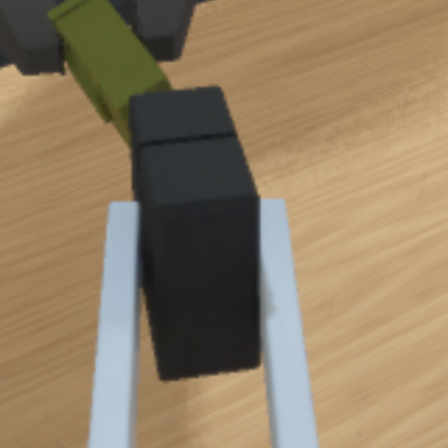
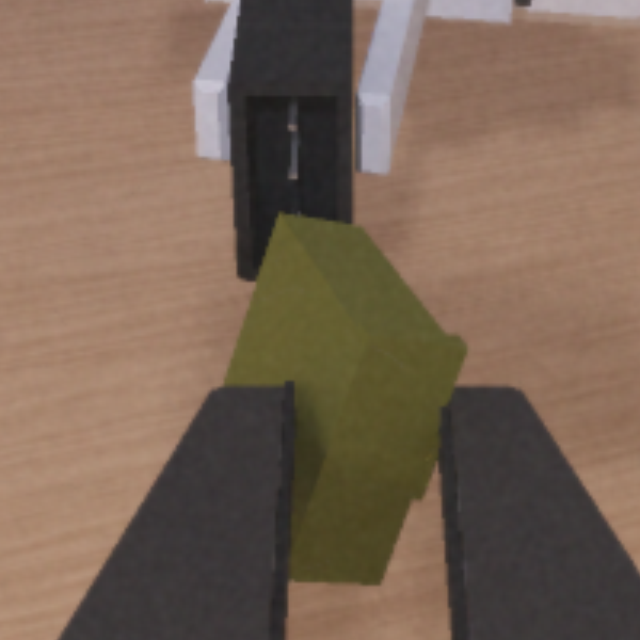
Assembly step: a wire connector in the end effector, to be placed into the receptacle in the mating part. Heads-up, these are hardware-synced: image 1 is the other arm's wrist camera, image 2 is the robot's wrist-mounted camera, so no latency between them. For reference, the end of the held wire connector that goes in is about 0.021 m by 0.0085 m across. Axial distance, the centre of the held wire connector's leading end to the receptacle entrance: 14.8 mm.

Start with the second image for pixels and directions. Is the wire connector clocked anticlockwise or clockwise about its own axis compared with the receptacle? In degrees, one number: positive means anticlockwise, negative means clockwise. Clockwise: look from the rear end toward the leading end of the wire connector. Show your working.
Across its leading end, its midline runs from (245, 312) to (326, 322)
Matched to the receptacle, that would run from (243, 326) to (328, 308)
So it's rolled about 21° clockwise
Final answer: -21
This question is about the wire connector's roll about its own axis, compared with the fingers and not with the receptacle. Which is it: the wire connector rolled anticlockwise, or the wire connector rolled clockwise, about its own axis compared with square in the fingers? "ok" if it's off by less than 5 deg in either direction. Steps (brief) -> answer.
Across its leading end, its midline runs from (245, 312) to (326, 322)
Square in the fingers, that would run from (243, 325) to (328, 309)
So it's rolled about 19° clockwise
Final answer: Clockwise
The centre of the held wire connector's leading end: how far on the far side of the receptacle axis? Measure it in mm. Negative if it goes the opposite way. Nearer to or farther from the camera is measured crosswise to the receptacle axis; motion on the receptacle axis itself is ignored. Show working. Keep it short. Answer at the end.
The second image: leading end at (286, 317), receptacle at (292, 185)
The first image: leading end at (164, 137), receptacle at (177, 170)
Let g be the gap along the axis, d the offset away from the second image's camera, and s the offset to the right in the second image
s ≈ 0.1 mm
In the second image it looks 12.5 mm out along the axis: 0.58 g + 0.81 d = 12.5
In the first image it looks 5.0 mm out along the axis: 0.6 g - 0.8 d + 0.09 s = 5.0
Solving: g = 14.8 mm, d = 4.8 mm
Final answer: 4.8
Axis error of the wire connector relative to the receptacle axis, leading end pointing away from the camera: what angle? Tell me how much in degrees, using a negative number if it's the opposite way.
11
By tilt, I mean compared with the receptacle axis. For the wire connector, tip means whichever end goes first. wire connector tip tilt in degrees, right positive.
-19
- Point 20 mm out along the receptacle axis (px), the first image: (157, 90)
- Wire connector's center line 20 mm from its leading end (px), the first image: (105, 57)
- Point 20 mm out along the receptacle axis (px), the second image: (285, 314)
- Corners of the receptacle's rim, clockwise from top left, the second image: (244, 95), (336, 95), (337, 268), (252, 268)
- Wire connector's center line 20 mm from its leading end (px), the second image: (357, 436)
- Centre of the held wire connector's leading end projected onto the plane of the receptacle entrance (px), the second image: (292, 222)
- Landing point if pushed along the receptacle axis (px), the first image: (180, 200)
